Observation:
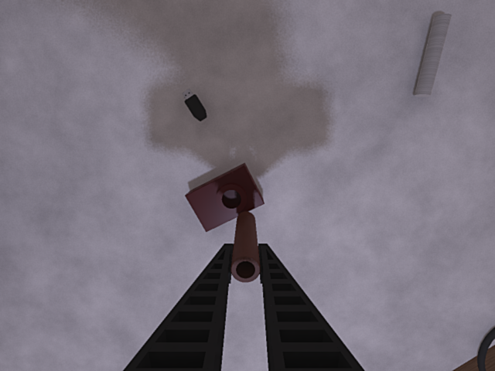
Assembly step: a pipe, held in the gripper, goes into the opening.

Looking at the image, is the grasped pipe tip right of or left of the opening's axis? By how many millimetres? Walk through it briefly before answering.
Tip at [246, 220], opening at [231, 199]
Gap along the axis ≈ 4.9 mm
Pushed straight in, it lands at [246, 218]
Its miss has a component of 16.7 px right
Scale that way ≈ 1.13 px/mm
Offset = 16.7 / 1.13 = 14.8 mm
So: 14.8 mm right
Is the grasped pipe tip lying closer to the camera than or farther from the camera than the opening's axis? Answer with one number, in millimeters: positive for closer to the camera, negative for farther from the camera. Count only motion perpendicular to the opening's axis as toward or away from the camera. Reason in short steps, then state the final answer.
Tip at [246, 220], opening at [231, 199]
Gap along the axis ≈ 4.9 mm
Pushed straight in, it lands at [246, 218]
Its miss has a component of 17.2 px farther from the camera
Scale that way ≈ 1.08 px/mm
Offset = 17.2 / 1.08 = 15.9 mm
So: -15.9
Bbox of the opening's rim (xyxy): [221, 190, 241, 208]
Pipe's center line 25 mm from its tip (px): [245, 231]
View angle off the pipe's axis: 20 degrees
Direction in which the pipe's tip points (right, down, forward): [0.00, -0.21, 0.98]
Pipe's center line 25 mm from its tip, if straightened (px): [245, 231]
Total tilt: 0 degrees
